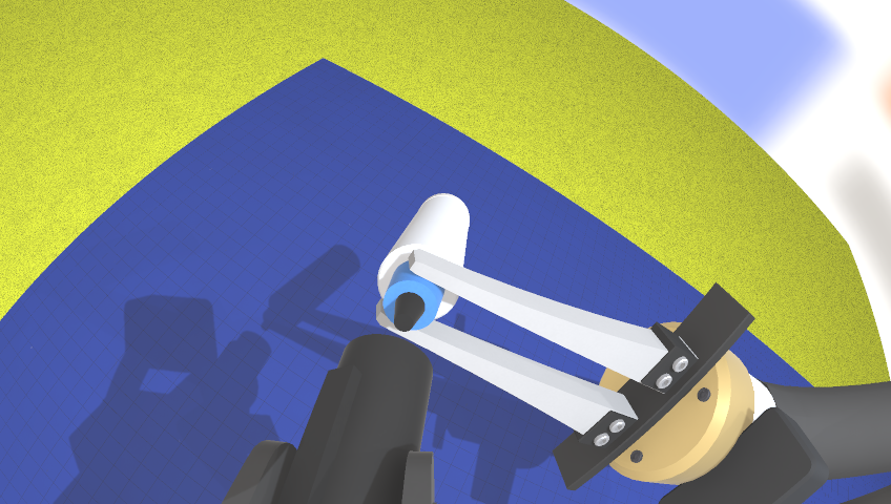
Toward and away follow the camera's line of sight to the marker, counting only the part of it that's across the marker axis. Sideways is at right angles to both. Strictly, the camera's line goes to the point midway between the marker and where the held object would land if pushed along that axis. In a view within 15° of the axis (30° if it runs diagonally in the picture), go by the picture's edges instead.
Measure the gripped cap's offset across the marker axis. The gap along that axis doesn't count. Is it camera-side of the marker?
No.
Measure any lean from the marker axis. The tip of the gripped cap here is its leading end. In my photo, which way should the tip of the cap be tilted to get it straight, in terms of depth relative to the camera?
Away from the camera
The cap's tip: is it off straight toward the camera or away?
Toward, by 15°.
